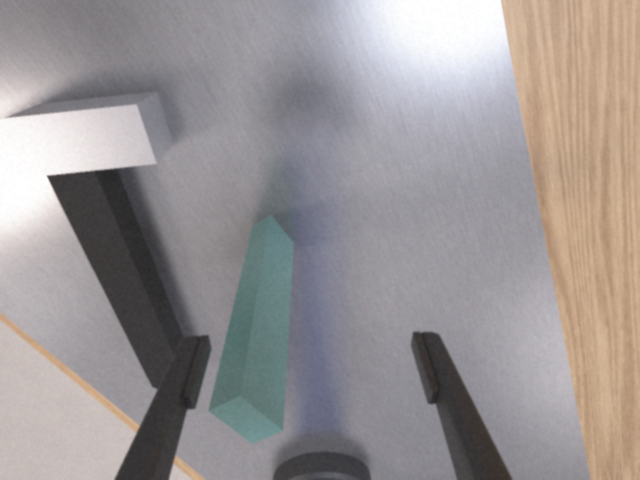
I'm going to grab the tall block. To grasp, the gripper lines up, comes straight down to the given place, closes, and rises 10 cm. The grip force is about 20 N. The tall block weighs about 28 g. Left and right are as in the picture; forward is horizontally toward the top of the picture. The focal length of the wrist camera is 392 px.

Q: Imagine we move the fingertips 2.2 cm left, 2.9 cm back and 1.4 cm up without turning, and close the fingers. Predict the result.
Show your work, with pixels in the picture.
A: Open fingertips: (141, 443) and (337, 439)
Their height above the table: 11.8 cm
Way in: clear.
Between the pads: nothing. They close 0.5 cm short of it.
Answer: The fingers miss it, and close on air.

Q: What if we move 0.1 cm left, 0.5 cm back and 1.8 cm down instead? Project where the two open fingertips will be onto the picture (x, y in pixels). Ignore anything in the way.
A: (222, 312) and (395, 309)

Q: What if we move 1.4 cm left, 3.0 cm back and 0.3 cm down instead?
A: (185, 396) and (359, 392)

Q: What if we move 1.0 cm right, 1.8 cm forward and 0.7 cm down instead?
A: (240, 277) and (446, 275)
